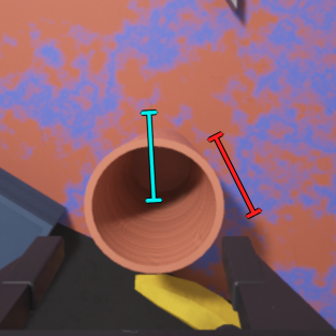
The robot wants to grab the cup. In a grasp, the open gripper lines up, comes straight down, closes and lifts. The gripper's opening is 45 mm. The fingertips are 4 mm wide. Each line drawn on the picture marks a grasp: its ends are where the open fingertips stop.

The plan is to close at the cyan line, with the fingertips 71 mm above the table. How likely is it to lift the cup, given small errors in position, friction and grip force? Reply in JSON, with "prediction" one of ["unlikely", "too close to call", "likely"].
{"prediction": "likely"}
